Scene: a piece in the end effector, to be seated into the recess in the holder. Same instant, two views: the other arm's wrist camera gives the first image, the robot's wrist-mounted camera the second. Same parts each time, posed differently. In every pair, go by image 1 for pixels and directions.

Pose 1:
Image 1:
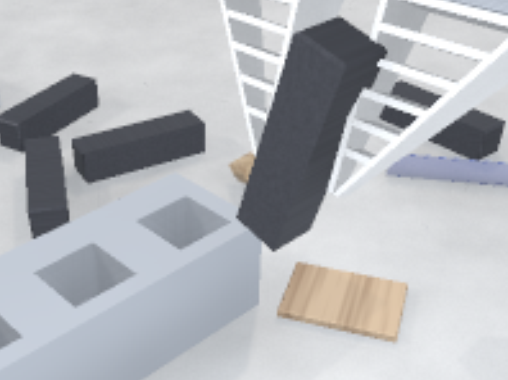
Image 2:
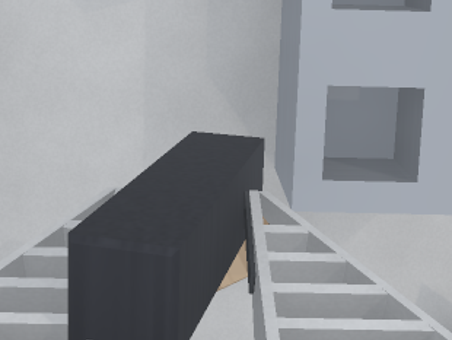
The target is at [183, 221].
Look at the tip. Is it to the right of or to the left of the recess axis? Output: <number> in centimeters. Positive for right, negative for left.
+2.72
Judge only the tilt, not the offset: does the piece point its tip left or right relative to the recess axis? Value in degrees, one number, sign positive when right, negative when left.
-11
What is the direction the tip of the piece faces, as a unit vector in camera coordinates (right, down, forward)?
[-0.15, 0.62, 0.77]
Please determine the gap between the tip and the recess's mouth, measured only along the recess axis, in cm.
1.23 cm

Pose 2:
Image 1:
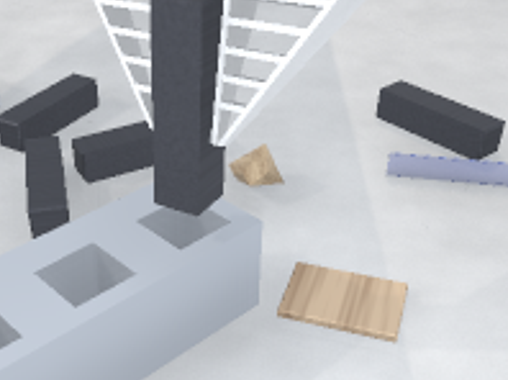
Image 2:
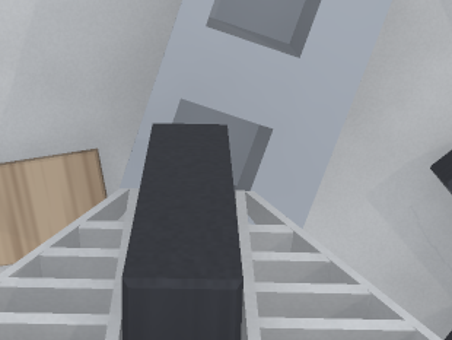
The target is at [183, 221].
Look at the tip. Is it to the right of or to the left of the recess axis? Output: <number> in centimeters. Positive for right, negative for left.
+0.20
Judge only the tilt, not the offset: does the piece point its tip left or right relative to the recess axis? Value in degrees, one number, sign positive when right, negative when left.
-2
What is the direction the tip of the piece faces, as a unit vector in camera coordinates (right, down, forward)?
[0.00, 0.81, 0.58]
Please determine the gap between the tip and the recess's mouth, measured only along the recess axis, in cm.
1.15 cm
